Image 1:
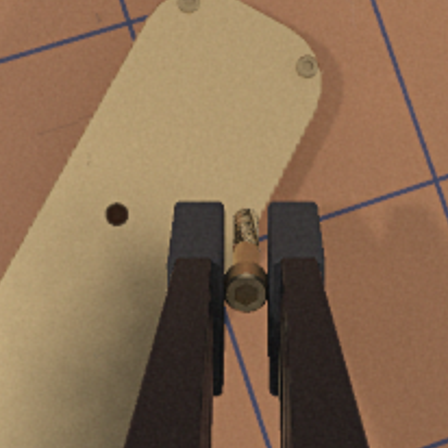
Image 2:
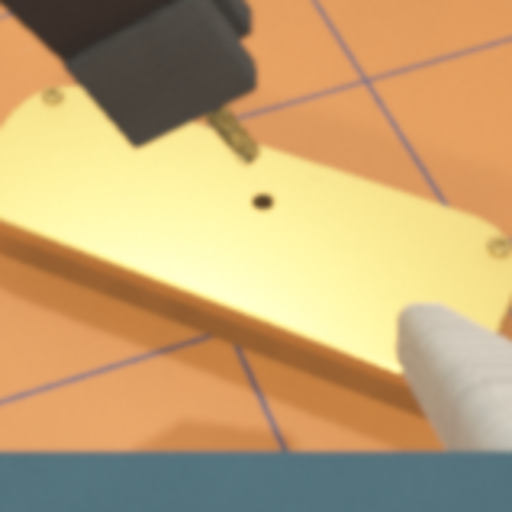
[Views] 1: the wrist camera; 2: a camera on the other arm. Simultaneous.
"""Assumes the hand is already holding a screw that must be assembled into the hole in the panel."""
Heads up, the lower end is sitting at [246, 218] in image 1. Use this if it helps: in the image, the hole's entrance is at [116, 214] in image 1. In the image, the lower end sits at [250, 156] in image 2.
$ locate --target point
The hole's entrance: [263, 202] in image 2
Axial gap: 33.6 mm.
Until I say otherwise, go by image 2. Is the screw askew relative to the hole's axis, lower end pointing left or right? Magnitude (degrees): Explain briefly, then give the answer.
Lower end at [250, 156]
10 mm back along its center line: [216, 113]
If it were straight, that would be at [250, 110]
The difference has a component of 34.0 px left
At about 6.78 px/mm, that's 34.0 / 6.78 = 5.0 mm
Its top leans asin(5.0 / 10) = 30° that way, so its lower end points right
Answer: 30° right
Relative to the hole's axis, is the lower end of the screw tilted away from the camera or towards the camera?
Towards
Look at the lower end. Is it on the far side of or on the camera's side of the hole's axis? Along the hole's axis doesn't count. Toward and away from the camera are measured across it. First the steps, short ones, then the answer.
Lower end at [250, 156], hole at [263, 202]
Gap along the axis ≈ 33.6 mm
Pushed straight in, it lands at [251, 289]
Its miss has a component of 87.6 px towards the camera
Scale that way ≈ 4.43 px/mm
Offset = 87.6 / 4.43 = 19.8 mm
Answer: Camera's side
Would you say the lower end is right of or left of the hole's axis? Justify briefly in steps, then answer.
Lower end at [250, 156], hole at [263, 202]
Gap along the axis ≈ 33.6 mm
Pushed straight in, it lands at [251, 289]
Its miss has a component of 11.8 px left
Scale that way ≈ 5.72 px/mm
Offset = 11.8 / 5.72 = 2.1 mm
Answer: Left
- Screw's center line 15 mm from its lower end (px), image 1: [246, 262]
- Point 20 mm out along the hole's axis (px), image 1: [118, 205]
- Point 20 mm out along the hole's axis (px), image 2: [263, 124]
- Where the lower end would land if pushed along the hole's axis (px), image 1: [224, 231]
